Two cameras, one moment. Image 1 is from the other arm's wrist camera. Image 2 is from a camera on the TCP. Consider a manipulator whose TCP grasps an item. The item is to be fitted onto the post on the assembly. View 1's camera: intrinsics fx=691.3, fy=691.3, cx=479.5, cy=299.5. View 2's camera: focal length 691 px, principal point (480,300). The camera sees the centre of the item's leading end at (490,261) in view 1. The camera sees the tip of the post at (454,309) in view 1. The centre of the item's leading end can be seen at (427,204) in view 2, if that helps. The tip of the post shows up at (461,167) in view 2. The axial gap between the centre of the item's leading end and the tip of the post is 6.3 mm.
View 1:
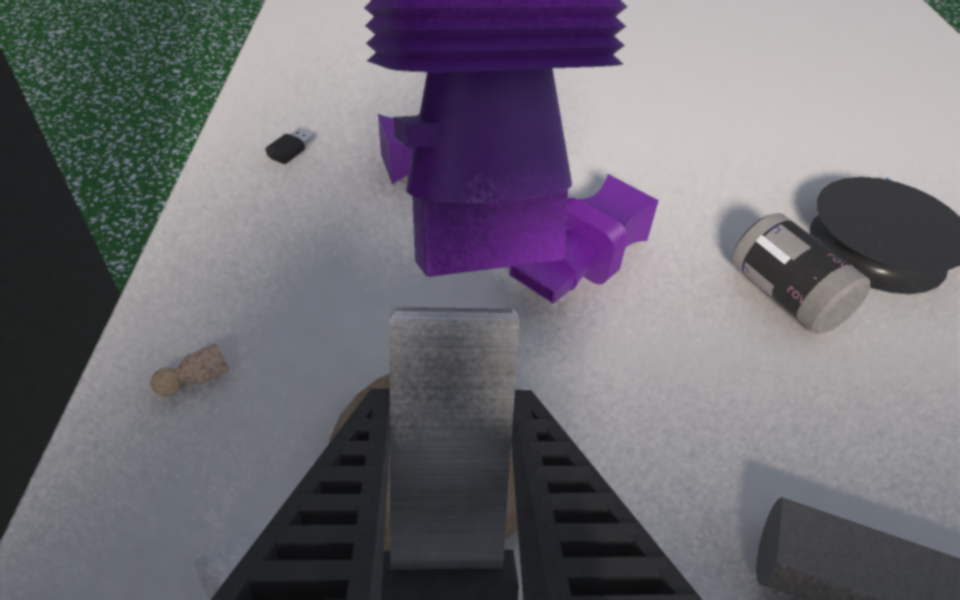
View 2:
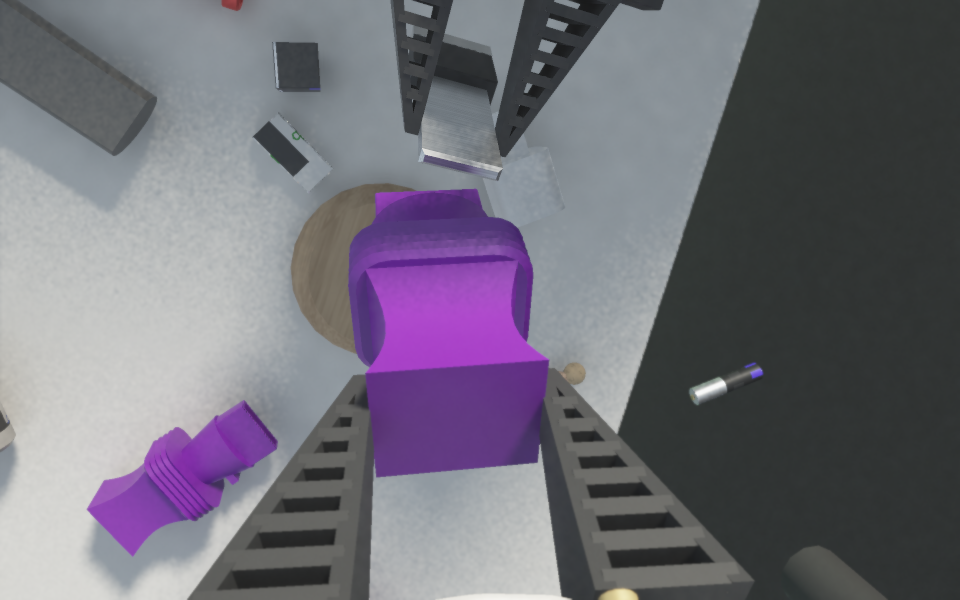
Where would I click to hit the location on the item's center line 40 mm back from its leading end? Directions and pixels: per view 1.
(490,48)
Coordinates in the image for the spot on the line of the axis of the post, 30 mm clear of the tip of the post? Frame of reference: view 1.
(459,147)
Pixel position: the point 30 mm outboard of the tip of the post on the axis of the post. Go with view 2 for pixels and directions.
(467,223)
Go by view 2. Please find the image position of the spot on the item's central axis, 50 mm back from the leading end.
(442,313)
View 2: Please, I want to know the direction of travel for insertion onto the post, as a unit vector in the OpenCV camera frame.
[-0.07, -0.63, 0.78]
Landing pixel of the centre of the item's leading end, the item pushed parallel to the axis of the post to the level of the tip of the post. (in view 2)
(426,193)
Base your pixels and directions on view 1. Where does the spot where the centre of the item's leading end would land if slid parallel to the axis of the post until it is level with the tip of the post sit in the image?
(488,290)
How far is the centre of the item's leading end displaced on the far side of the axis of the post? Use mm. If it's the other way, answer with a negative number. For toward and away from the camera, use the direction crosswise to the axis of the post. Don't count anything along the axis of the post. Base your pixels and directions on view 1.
11.4
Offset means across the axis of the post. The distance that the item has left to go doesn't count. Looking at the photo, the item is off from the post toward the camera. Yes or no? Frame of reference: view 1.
No
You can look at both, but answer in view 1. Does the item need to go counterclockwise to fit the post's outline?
No
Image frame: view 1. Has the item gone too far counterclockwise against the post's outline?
Yes
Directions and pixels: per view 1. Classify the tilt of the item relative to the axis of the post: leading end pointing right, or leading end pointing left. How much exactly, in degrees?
Right, 3 deg
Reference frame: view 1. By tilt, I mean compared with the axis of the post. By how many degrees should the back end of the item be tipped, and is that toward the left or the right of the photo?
3°, toward the right.
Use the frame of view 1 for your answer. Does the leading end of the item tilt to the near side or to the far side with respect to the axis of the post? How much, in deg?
Far side, 3 deg
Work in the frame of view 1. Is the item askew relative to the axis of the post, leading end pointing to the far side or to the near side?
Far side
